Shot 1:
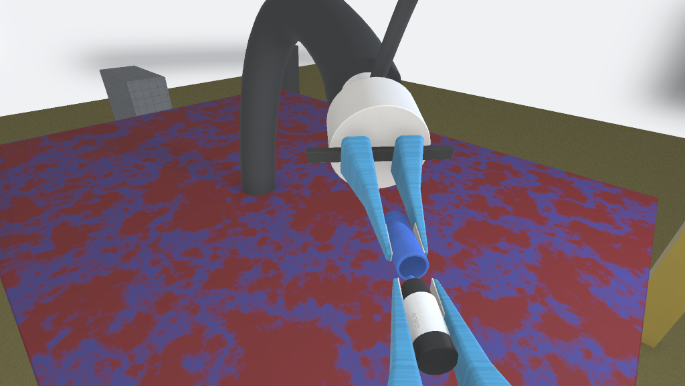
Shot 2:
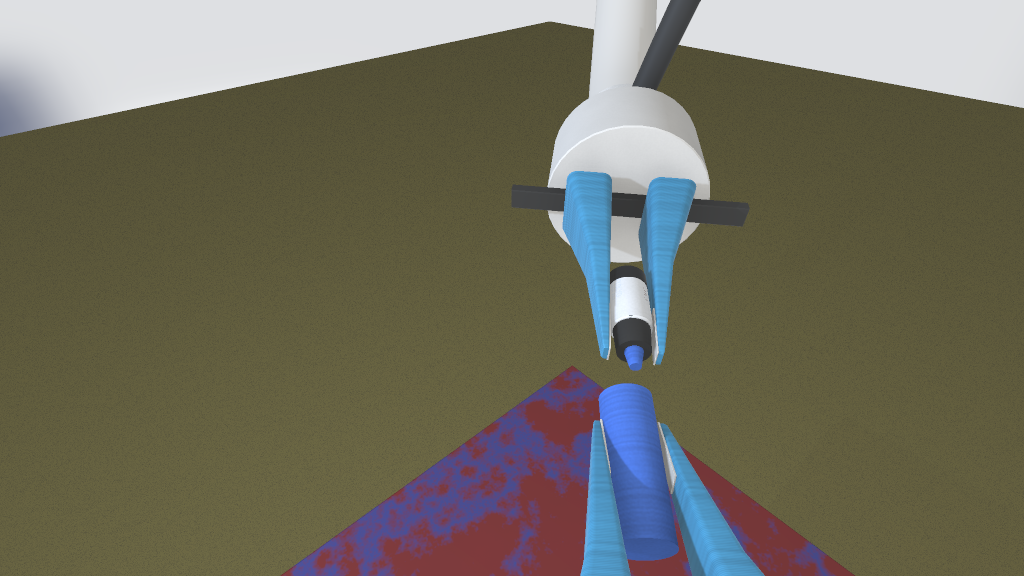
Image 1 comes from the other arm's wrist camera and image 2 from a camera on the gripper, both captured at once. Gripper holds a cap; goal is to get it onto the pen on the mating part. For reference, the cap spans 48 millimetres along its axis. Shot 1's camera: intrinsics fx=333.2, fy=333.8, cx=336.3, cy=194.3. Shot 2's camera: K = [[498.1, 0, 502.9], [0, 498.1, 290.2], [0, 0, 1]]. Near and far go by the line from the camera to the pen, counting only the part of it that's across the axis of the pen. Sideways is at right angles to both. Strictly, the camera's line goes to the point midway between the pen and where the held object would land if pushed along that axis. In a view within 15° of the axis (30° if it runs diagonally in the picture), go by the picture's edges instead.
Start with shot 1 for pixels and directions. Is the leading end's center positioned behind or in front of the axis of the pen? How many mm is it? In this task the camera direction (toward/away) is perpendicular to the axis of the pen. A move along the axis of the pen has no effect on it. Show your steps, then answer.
Shot 1: leading end at (412, 267), pen at (410, 278)
Shot 2: leading end at (625, 397), pen at (635, 366)
Let g be the gap along the axis, d the offset away from shot 1's camera, and s the offset to the right in shot 1
s ≈ 3.0 mm
In shot 1 it looks 5.1 mm out along the axis: 0.68 g - 0.73 d + 0.01 s = 5.1
In shot 2 it looks 10.1 mm out along the axis: 0.78 g + 0.52 d - 0.35 s = 10.1
Solving: g = 11.7 mm, d = 3.9 mm
Answer: 3.9 mm behind

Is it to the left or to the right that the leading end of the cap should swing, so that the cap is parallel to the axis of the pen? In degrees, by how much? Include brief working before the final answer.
Leading end at (412, 267)
30 mm back along its center line: (399, 237)
If it were straight, that would be at (401, 236)
The difference has a component of 2.4 px to the left
At about 1.63 px/mm, that's 2.4 / 1.63 = 1.5 mm
Its back end leans asin(1.5 / 30) = 3° that way, so its leading end points to the right
Answer: 3° left

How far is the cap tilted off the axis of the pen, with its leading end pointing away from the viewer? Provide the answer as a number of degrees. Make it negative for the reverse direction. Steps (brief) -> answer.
Leading end at (412, 267)
30 mm back along its center line: (399, 237)
If it were straight, that would be at (401, 236)
The difference has a component of 0.6 px away from the viewer
At about 1.33 px/mm, that's 0.6 / 1.33 = 0.5 mm
Its back end leans asin(0.5 / 30) = 1° that way, so its leading end points toward the viewer
Answer: -1
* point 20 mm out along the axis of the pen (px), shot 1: (402, 254)
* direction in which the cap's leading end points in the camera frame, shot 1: [0.06, 0.42, -0.90]
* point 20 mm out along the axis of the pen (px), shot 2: (641, 415)
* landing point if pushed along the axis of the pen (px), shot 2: (622, 370)
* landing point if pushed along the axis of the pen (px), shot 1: (418, 282)
